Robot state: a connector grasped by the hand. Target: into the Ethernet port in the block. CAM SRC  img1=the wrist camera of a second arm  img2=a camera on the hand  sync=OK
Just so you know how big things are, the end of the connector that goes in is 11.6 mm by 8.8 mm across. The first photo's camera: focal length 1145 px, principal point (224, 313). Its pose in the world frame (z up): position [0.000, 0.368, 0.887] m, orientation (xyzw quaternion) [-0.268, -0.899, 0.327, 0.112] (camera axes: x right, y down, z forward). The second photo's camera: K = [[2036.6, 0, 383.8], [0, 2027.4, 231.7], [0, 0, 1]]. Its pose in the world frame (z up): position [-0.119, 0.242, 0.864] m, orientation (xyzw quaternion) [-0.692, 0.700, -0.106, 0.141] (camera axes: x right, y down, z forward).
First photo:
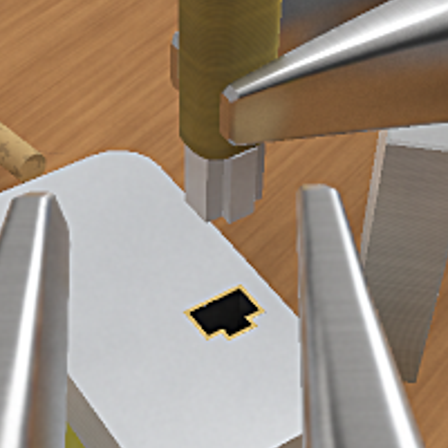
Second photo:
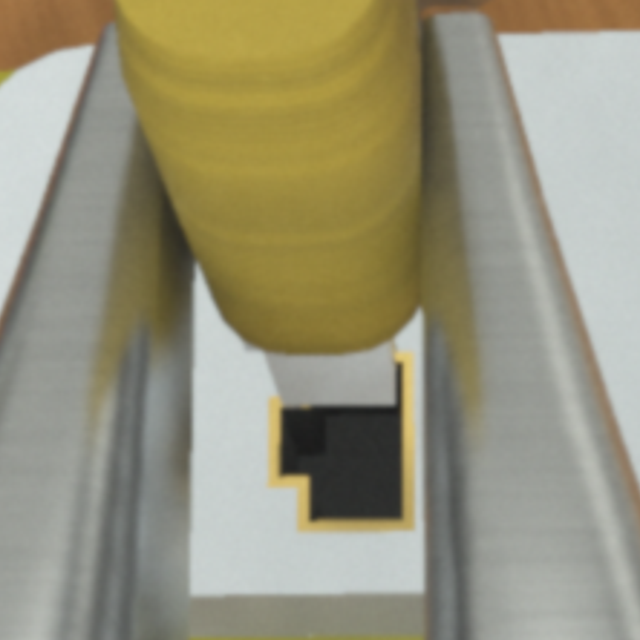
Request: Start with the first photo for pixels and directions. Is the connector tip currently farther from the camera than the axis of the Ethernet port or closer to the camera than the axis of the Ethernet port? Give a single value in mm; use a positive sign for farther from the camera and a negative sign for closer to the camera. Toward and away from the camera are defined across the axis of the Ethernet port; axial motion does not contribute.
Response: 0.4
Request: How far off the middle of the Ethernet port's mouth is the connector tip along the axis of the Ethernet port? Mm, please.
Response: 29.1 mm
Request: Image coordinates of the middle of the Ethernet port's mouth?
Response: (224, 311)
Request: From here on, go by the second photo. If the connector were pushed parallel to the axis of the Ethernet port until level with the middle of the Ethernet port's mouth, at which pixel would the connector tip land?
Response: (368, 433)
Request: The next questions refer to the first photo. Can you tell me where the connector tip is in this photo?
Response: (223, 200)
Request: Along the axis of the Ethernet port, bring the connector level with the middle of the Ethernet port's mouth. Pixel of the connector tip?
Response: (219, 309)
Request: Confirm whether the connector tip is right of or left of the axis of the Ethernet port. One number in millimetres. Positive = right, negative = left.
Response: -0.9
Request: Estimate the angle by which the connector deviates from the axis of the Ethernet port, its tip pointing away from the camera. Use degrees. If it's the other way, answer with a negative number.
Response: 0
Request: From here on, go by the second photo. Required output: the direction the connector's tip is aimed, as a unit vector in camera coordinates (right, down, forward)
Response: [0.05, 0.34, 0.94]
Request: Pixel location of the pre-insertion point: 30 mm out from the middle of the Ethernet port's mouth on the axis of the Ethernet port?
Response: (323, 315)
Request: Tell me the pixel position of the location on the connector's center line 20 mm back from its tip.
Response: (312, 189)
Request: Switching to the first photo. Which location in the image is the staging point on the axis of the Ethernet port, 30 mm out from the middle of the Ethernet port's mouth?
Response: (229, 198)
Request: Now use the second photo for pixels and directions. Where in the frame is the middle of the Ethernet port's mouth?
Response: (356, 440)
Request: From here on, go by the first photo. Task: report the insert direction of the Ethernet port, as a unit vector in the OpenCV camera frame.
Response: [-0.03, 0.65, 0.76]
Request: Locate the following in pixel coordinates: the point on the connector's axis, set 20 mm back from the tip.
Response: (226, 109)
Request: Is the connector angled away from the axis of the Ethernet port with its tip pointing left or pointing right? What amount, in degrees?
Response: 0°
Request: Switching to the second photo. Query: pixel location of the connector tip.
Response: (339, 311)
